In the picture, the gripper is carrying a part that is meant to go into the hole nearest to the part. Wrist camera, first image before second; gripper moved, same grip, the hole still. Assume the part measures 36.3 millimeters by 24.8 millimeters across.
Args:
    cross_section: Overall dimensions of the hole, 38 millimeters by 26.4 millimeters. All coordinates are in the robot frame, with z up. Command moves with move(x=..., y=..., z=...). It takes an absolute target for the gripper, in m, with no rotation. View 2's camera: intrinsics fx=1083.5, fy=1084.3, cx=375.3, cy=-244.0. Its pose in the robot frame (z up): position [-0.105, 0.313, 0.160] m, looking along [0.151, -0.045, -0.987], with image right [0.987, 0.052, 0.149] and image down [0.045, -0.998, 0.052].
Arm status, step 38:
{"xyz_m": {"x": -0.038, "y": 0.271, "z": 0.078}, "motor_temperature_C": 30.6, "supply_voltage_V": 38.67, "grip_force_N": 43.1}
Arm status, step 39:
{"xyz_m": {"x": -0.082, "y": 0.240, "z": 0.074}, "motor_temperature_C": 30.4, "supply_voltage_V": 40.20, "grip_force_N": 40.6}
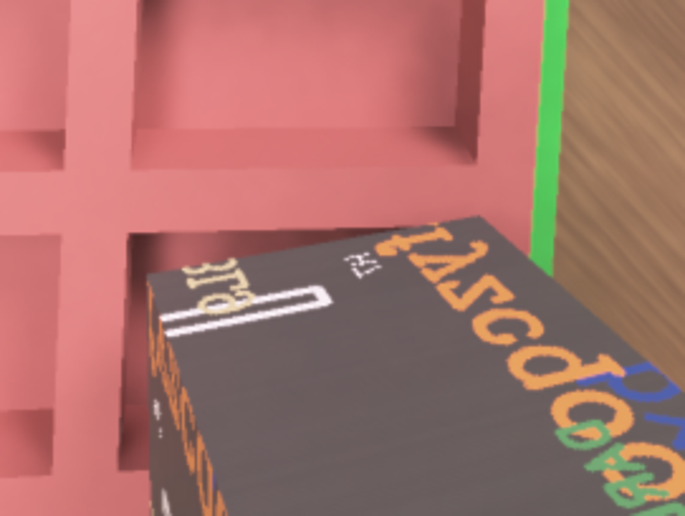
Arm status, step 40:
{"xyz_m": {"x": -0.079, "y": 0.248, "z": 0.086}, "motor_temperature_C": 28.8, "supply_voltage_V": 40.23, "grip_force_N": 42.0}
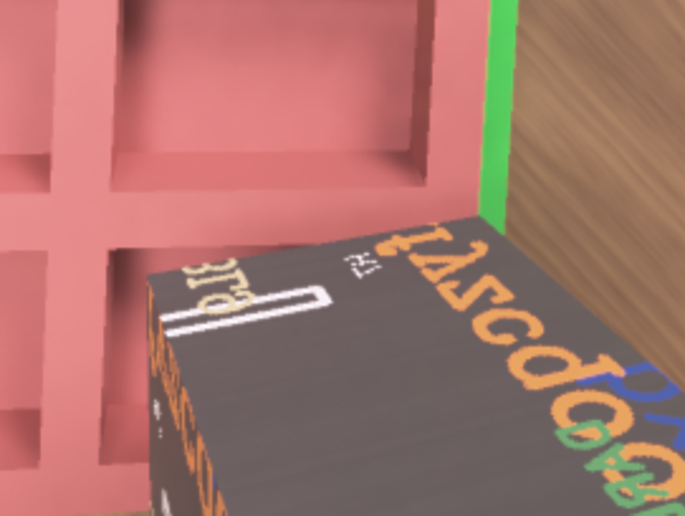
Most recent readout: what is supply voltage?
40.23 V
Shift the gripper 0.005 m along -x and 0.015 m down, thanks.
move(x=-0.084, y=0.248, z=0.071)
